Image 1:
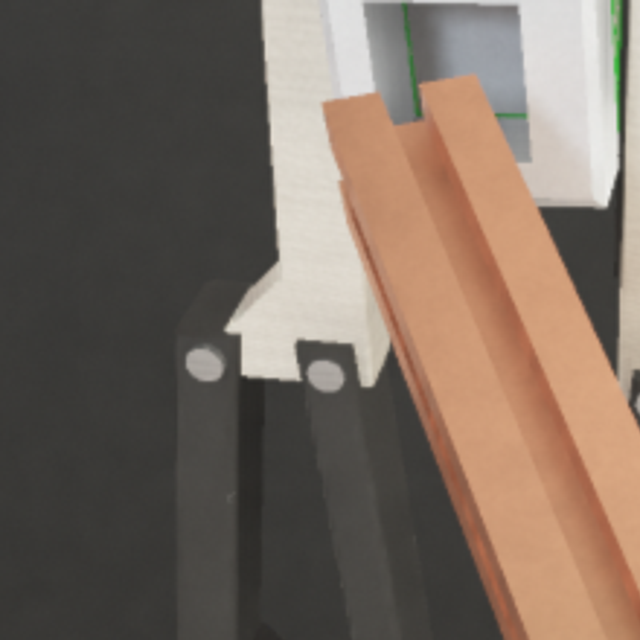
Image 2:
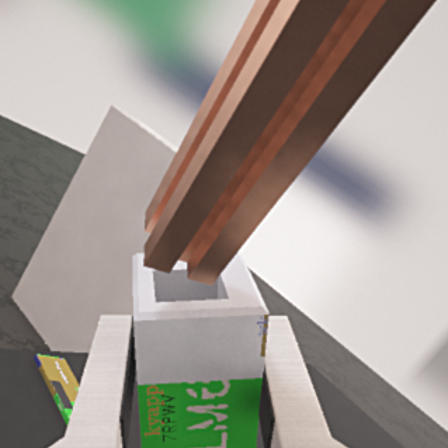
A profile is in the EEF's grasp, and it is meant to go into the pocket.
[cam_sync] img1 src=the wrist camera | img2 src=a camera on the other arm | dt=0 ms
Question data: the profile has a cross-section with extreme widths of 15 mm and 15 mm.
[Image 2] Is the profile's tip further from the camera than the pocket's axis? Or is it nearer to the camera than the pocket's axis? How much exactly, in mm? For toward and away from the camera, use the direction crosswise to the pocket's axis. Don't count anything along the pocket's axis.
nearer, 4.2 mm
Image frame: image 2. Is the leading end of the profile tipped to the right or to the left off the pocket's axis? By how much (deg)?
left, 25 deg
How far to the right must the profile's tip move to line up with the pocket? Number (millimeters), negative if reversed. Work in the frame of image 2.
2.3
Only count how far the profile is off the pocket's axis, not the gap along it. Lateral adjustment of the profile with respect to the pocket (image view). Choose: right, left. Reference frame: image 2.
Right
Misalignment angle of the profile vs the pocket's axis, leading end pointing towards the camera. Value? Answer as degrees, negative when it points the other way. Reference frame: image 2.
-24
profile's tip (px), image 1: (409, 151)
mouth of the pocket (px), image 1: (449, 84)
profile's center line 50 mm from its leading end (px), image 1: (568, 531)
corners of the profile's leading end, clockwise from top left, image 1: (320, 102), (475, 73), (488, 195), (346, 224)
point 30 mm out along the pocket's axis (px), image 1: (390, 168)
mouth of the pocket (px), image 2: (188, 284)
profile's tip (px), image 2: (178, 248)
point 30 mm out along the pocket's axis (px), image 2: (189, 145)
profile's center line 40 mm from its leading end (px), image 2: (287, 77)
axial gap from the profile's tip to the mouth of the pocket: 10.4 mm
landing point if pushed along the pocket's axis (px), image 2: (178, 292)
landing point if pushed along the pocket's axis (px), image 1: (428, 123)
